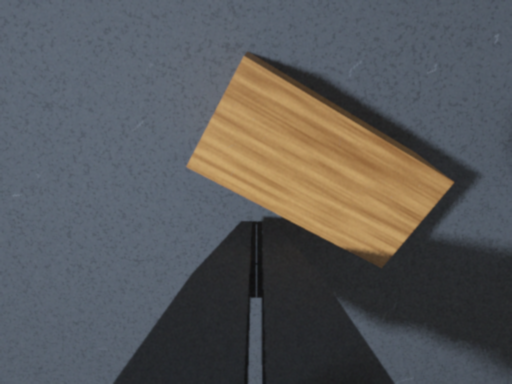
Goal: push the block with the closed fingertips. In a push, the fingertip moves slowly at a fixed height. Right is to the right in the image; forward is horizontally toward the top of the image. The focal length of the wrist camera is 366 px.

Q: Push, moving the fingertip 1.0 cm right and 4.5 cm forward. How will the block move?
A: It slides, and turns clockwise by about 30° (seen from above).
